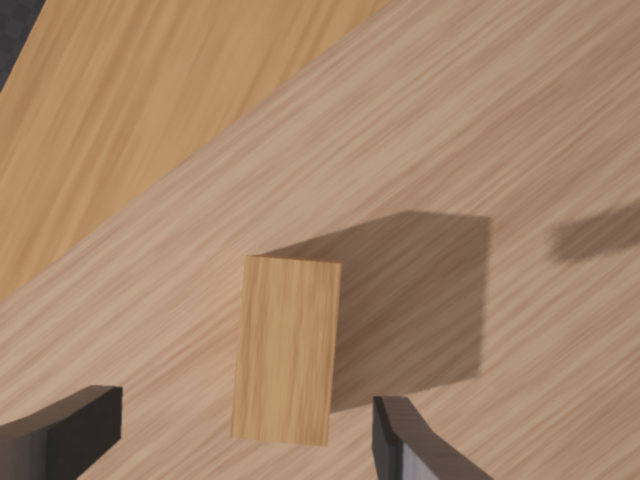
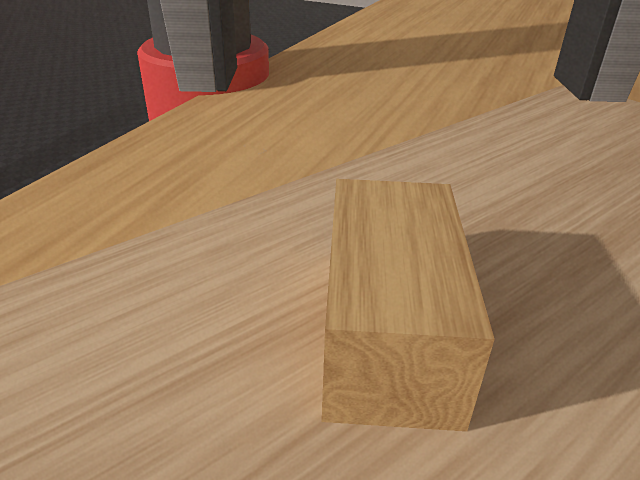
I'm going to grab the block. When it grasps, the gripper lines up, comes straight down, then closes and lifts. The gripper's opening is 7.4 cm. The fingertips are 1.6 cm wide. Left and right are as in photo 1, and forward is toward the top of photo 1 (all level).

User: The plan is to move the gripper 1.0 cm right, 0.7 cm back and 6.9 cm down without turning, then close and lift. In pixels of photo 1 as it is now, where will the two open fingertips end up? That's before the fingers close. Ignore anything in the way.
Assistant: [215, 372] and [380, 378]

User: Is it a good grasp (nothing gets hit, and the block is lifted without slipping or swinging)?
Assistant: Yes

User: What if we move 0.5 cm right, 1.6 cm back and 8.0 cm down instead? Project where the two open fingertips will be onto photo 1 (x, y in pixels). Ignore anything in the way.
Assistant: [210, 384] and [367, 390]

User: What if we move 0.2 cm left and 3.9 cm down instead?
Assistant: [163, 375] and [356, 382]
